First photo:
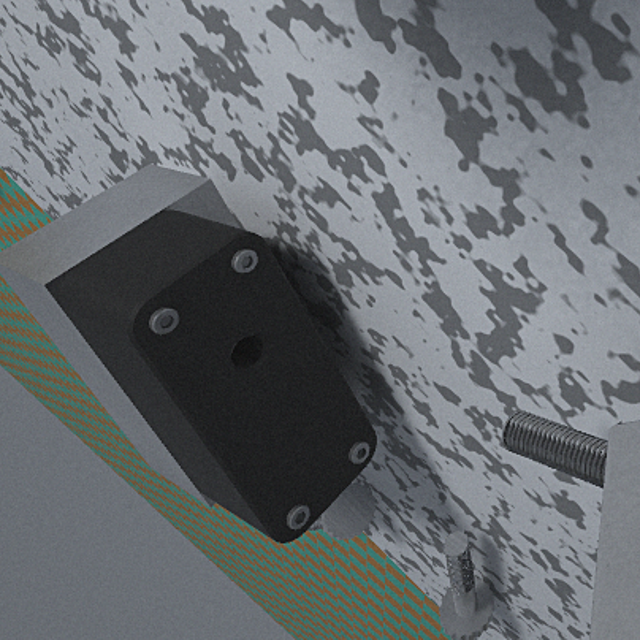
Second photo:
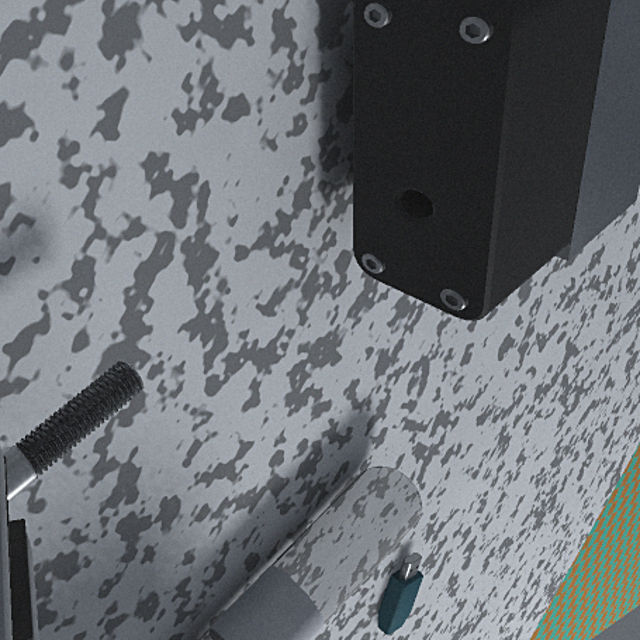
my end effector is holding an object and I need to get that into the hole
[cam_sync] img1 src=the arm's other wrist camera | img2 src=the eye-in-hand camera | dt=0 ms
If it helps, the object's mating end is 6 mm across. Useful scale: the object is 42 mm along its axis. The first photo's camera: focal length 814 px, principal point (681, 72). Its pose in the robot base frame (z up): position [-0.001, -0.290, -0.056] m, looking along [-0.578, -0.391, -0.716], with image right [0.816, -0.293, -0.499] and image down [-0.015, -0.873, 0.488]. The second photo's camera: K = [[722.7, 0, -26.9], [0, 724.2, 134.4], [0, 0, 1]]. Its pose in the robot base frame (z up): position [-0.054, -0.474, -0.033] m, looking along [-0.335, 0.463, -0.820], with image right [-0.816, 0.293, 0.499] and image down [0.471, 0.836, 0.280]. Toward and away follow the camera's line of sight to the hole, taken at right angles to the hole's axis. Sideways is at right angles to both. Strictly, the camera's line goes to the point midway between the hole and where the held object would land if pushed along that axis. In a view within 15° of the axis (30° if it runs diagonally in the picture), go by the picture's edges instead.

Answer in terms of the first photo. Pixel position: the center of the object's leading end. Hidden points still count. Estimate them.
(514, 430)
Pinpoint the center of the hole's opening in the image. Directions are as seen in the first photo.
(249, 353)
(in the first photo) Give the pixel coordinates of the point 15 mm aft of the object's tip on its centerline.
(586, 457)
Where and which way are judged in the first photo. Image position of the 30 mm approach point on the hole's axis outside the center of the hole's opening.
(344, 395)
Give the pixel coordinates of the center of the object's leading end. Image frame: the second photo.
(131, 374)
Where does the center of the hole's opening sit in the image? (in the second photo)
(413, 206)
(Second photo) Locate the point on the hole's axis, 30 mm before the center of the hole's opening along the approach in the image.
(309, 282)
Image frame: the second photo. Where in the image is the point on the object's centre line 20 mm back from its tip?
(36, 452)
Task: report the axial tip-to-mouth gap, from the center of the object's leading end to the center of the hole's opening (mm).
66.2 mm
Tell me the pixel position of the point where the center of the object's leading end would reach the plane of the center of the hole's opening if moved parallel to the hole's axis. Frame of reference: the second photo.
(386, 197)
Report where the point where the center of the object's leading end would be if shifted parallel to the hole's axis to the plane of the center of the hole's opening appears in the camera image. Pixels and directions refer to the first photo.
(273, 332)
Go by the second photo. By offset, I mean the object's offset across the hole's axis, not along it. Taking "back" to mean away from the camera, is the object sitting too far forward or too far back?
too far back
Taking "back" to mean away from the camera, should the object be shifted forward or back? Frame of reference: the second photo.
forward
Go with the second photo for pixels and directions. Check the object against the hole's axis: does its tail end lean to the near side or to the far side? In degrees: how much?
far side, 3 degrees
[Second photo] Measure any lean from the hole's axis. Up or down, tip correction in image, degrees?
Down 4°
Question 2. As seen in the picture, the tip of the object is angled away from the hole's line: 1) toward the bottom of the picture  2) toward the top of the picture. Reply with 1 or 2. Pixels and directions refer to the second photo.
2
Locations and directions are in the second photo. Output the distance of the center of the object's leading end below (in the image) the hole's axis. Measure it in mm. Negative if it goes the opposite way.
-4.2
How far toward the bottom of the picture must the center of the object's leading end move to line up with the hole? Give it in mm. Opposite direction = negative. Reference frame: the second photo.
+4.2
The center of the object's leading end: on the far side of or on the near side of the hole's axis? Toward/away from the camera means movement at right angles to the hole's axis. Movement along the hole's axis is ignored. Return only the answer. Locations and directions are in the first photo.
far side
